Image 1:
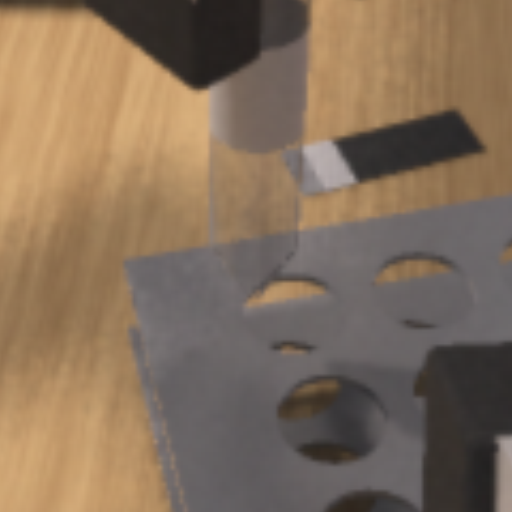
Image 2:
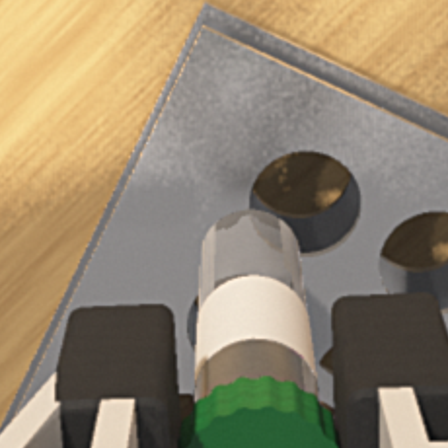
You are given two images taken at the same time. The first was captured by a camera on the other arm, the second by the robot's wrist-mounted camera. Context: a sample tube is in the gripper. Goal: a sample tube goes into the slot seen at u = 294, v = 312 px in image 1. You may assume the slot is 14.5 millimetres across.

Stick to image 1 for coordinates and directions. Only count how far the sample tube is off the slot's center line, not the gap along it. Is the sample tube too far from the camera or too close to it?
Too close to the camera, by 4.6 mm.
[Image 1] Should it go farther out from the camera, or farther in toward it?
Farther out from the camera, 4.6 mm.
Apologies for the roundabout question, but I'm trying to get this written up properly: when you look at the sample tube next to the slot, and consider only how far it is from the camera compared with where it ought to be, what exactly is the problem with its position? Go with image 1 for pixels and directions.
It's too close to the camera
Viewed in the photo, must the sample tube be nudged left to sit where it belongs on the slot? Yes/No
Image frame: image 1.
No
